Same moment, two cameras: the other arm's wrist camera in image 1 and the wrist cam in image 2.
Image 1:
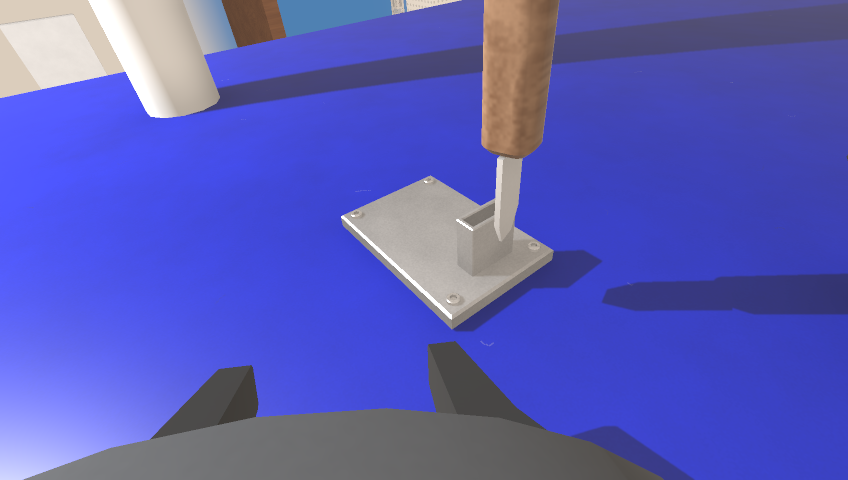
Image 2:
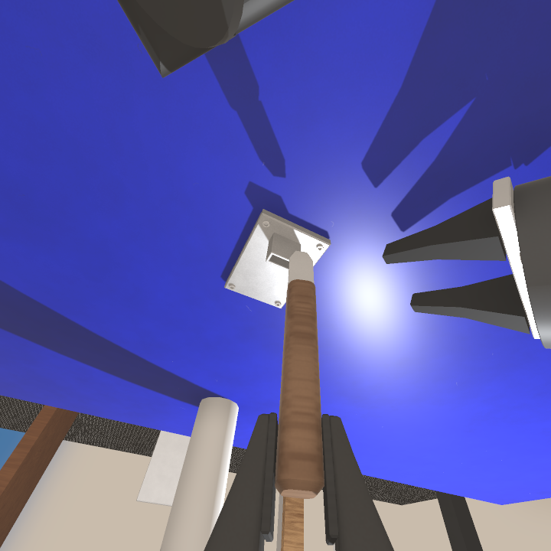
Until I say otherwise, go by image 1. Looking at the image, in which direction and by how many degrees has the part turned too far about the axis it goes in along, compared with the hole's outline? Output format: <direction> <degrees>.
counterclockwise 19
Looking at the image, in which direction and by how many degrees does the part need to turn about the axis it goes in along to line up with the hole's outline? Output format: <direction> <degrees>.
clockwise 19
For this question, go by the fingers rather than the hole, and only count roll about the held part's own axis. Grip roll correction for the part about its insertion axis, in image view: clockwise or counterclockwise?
counterclockwise
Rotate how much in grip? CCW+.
+10°
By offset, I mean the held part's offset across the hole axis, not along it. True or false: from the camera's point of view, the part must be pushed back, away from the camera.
True
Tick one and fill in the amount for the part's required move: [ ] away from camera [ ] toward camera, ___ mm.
Away from camera, 13.5 mm
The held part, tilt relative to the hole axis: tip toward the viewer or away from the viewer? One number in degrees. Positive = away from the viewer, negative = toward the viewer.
0
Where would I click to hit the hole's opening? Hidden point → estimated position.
(486, 212)
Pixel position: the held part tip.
(505, 235)
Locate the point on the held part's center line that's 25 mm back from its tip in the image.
(509, 165)
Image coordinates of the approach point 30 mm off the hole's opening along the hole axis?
(488, 131)
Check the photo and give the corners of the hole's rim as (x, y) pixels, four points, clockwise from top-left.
(462, 218), (498, 199), (509, 205), (473, 225)
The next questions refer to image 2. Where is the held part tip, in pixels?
(301, 252)
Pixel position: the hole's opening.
(283, 263)
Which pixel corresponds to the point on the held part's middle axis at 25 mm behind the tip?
(301, 280)
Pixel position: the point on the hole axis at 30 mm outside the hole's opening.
(280, 298)
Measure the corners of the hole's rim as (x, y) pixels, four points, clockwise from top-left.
(272, 255), (297, 265), (293, 270), (269, 260)
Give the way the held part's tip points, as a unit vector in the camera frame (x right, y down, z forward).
[0.06, -0.66, 0.75]
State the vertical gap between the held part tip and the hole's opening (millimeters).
1.0
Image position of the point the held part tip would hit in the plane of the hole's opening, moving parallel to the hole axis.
(301, 251)
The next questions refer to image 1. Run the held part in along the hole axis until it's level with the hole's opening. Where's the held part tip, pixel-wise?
(505, 237)
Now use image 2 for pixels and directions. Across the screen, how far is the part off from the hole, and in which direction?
10.8 mm to the right
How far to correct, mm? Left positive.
10.8 mm
